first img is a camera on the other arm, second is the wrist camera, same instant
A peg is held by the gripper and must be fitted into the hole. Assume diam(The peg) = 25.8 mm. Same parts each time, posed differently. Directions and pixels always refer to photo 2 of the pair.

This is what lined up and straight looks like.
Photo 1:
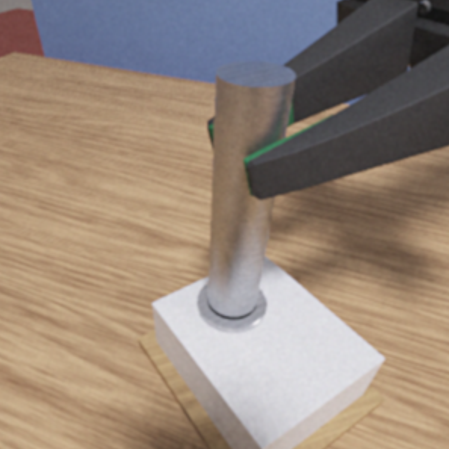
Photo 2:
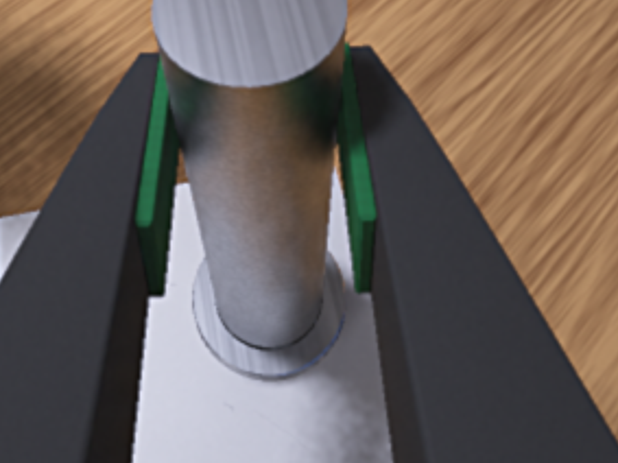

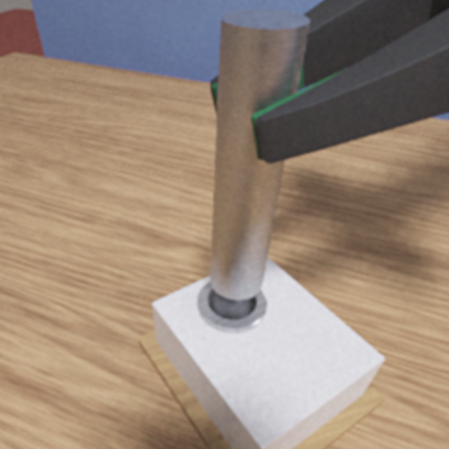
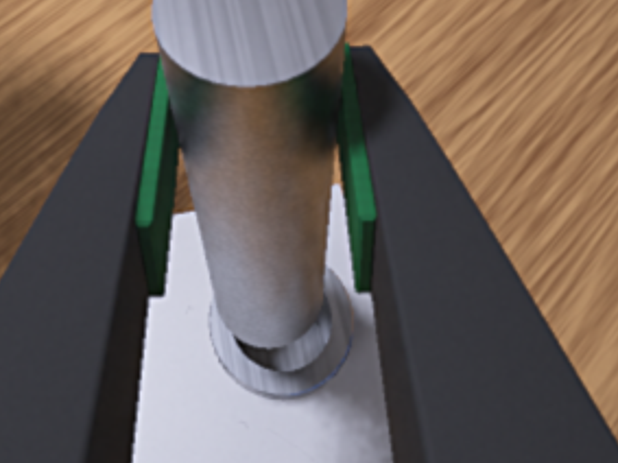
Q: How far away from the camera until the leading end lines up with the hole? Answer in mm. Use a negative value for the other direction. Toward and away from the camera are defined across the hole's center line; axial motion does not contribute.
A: -0.5
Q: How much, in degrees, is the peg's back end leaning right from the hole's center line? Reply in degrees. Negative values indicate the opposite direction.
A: 0
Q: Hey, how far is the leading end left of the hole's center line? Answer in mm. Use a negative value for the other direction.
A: 2.7

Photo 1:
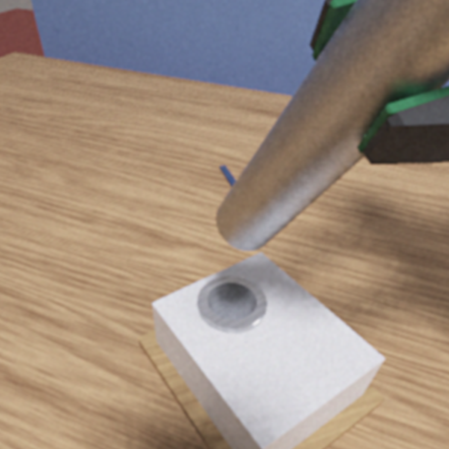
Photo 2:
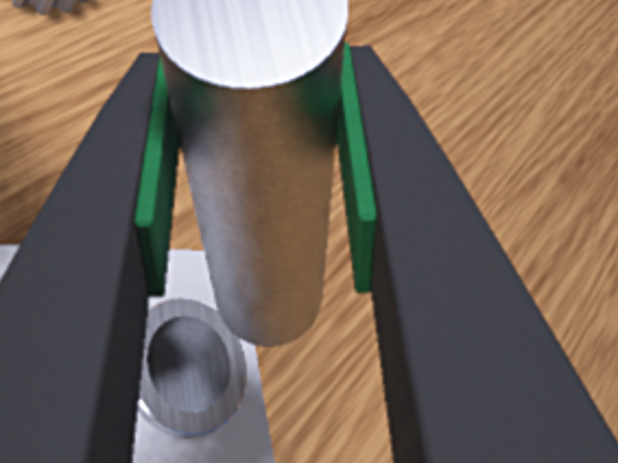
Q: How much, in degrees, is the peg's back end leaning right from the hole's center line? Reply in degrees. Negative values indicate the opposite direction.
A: -30
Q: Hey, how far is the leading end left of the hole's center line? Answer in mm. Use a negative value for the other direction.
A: 3.3

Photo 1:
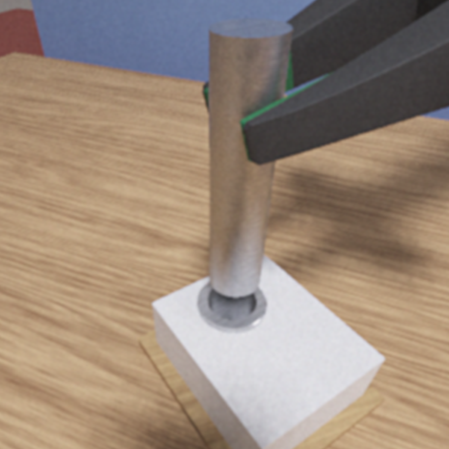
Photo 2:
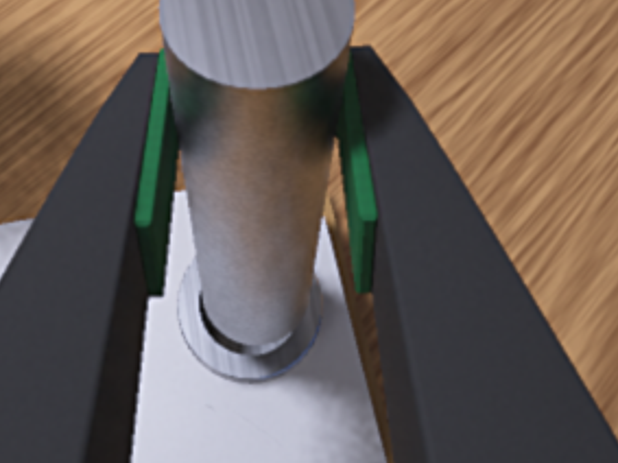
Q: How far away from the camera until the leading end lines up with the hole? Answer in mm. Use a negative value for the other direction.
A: 1.6
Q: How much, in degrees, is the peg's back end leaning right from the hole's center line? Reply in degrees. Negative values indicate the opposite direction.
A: 1
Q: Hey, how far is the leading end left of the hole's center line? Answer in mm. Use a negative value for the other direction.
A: -1.8

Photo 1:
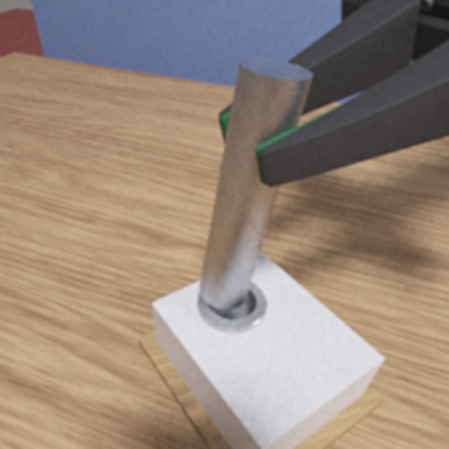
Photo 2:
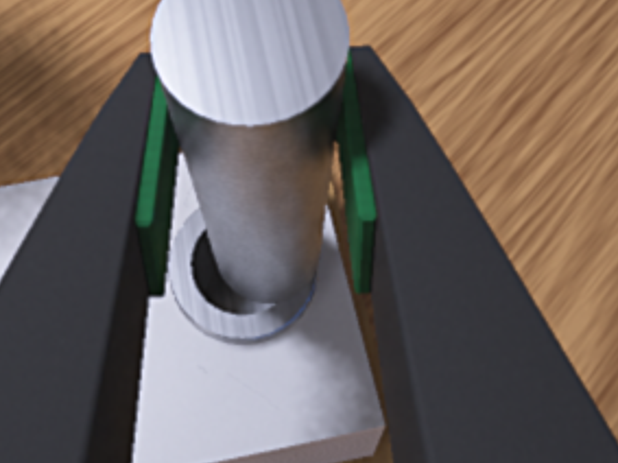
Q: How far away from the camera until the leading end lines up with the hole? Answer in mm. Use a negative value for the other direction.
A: -1.9
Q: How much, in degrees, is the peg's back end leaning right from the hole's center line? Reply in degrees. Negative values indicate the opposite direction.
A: -1
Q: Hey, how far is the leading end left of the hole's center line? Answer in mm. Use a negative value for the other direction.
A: -6.4
